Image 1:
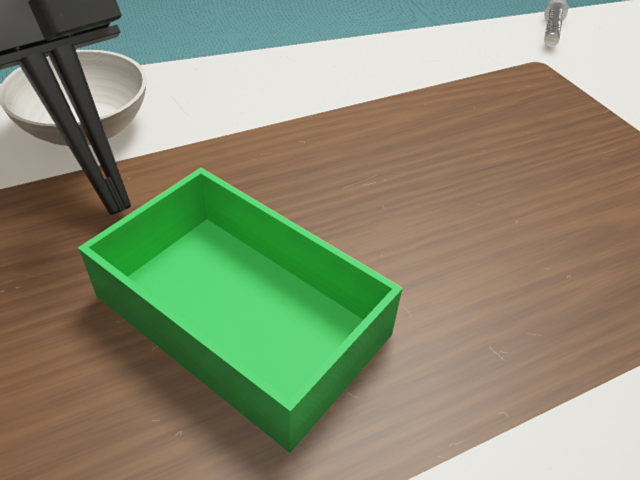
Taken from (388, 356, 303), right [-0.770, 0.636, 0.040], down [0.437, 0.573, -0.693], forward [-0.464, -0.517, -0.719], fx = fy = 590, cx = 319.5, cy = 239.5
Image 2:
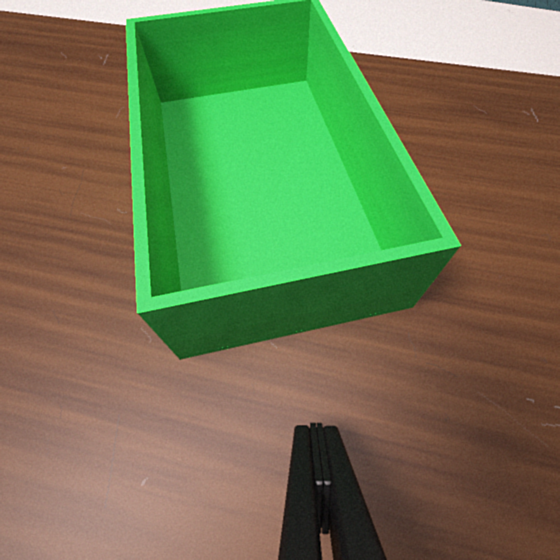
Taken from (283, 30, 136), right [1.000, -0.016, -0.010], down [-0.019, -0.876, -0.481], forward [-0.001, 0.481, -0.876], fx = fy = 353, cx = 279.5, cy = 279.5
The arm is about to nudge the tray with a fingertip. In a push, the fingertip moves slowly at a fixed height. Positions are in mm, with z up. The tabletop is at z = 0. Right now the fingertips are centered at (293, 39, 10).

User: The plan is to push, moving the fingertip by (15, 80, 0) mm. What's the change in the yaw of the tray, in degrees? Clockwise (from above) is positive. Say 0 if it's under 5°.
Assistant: -11

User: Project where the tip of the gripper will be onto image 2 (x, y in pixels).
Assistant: (337, 240)

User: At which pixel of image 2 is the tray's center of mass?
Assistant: (258, 162)

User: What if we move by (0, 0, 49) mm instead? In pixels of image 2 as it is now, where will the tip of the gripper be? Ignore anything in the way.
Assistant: (333, 426)

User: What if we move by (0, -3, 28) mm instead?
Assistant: (324, 448)
